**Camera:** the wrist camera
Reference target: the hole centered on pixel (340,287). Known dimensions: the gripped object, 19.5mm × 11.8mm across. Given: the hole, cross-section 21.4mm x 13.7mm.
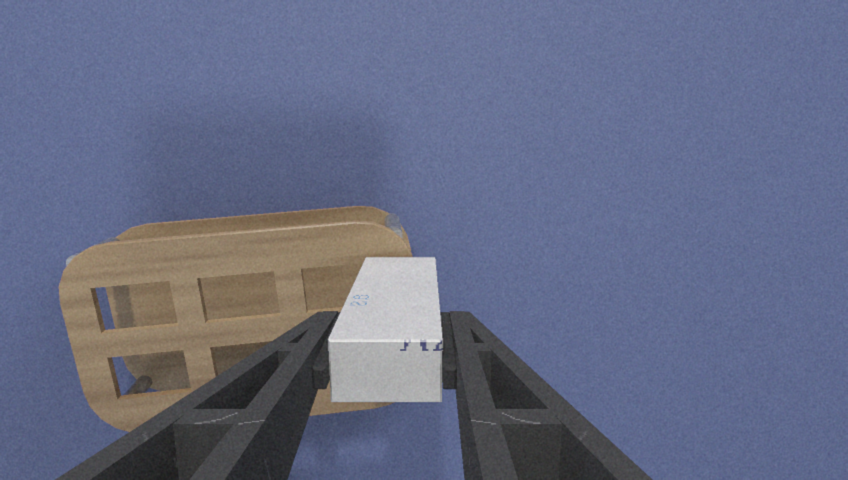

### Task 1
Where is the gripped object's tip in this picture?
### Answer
(400, 277)

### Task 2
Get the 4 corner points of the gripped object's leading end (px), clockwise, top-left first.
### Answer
(366, 257), (435, 257), (434, 296), (367, 296)

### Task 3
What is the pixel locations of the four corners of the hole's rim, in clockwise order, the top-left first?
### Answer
(300, 268), (375, 261), (379, 306), (306, 313)

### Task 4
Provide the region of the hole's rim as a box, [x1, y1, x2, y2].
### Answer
[300, 261, 379, 313]

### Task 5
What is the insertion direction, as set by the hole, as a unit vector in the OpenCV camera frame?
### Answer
[-0.09, -0.24, 0.97]

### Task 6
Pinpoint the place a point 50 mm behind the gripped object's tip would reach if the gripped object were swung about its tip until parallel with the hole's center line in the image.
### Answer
(412, 358)

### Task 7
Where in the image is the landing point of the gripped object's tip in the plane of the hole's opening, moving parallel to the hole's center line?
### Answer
(400, 273)

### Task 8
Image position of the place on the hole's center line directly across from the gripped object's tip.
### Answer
(340, 291)

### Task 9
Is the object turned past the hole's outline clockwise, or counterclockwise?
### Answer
clockwise

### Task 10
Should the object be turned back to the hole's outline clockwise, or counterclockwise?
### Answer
counterclockwise

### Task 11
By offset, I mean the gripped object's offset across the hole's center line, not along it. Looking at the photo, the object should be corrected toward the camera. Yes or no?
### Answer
No

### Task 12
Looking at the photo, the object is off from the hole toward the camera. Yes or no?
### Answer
Yes

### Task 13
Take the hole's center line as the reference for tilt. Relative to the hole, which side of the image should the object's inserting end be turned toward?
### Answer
Left

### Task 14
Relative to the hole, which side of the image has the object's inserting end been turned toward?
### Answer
Right

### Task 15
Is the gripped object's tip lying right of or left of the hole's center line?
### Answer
Right

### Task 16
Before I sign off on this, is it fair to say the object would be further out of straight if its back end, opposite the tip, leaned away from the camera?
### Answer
No

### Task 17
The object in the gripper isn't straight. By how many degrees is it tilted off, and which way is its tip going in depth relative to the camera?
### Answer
1.9°, tip away from the camera
